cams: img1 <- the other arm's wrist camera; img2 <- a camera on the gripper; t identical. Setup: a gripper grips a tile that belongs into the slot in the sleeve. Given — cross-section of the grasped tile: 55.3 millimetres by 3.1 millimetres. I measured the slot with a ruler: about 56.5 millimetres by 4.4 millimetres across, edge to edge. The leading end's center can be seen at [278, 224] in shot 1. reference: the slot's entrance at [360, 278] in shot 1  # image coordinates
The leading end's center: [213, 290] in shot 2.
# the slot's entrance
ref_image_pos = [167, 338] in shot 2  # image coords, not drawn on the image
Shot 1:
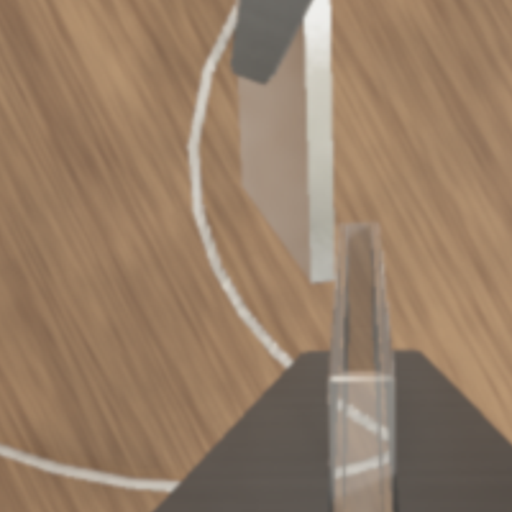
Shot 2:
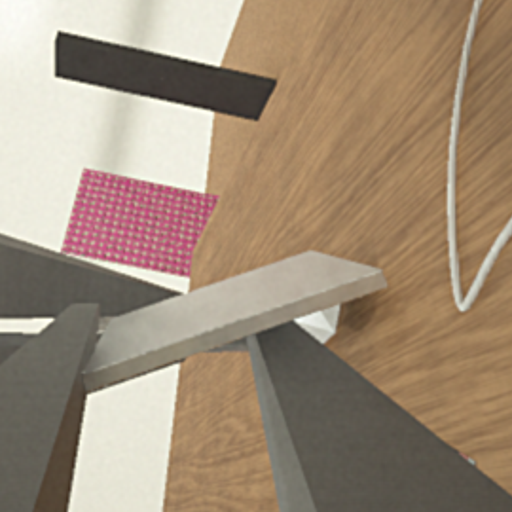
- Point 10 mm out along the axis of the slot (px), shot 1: [359, 213]
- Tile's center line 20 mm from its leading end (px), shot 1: [275, 102]
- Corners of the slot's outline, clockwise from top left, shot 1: [347, 223], [371, 223], [381, 370], [341, 371]
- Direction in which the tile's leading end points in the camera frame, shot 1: [0.01, 0.99, 0.16]
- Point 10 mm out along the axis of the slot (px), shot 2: [166, 348]
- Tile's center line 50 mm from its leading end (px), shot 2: [236, 330]
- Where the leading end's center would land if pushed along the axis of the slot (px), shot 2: [212, 287]
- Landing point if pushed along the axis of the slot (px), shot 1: [279, 252]
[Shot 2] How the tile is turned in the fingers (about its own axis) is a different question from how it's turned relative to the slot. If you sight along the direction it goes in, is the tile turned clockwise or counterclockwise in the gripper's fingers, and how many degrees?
Counterclockwise, 18 degrees
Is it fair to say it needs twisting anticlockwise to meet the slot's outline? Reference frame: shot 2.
No
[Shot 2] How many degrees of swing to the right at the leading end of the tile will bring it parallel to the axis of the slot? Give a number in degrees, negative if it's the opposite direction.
0
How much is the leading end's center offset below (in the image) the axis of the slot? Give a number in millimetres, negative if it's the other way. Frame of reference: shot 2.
-13
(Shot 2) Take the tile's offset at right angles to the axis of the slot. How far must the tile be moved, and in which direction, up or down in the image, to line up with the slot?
13 mm down
